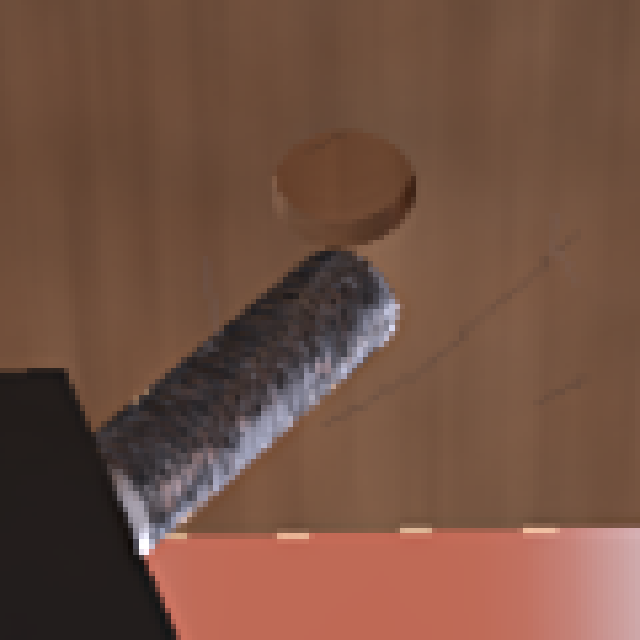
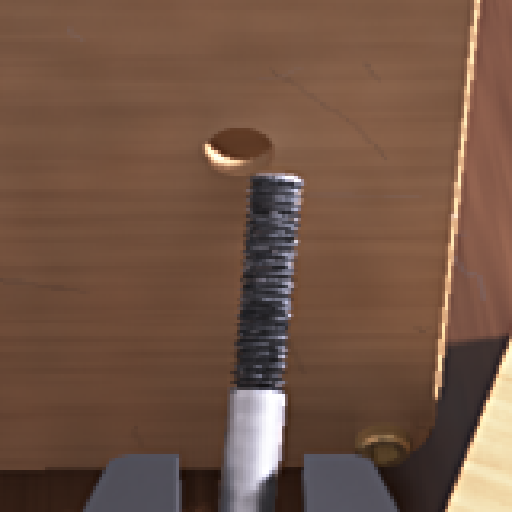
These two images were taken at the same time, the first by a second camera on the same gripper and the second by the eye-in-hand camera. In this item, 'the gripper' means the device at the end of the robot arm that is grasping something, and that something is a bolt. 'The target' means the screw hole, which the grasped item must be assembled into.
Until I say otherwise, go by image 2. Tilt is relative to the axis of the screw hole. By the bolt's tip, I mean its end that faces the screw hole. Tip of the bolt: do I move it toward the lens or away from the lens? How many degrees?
Away from the lens, 33.3°
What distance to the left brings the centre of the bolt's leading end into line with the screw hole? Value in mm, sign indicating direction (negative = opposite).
3.3
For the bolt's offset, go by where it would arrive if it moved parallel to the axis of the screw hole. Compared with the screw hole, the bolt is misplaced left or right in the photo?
Right
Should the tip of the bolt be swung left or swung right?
It should be swung left.
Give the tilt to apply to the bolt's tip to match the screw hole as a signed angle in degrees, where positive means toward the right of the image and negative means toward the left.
-5.4°
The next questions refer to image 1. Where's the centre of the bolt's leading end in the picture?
(349, 297)
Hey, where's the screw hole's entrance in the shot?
(343, 189)
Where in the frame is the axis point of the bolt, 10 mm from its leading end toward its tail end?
(222, 405)
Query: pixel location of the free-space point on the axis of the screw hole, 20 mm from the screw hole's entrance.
(366, 494)
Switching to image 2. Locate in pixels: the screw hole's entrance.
(239, 152)
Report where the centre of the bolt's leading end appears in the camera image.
(276, 178)
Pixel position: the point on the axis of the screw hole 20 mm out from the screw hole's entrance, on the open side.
(238, 327)
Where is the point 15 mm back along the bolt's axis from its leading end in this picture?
(260, 349)
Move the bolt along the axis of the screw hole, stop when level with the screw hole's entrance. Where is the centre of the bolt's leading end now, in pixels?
(276, 151)
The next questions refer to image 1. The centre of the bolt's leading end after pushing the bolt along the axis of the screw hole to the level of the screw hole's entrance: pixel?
(345, 250)
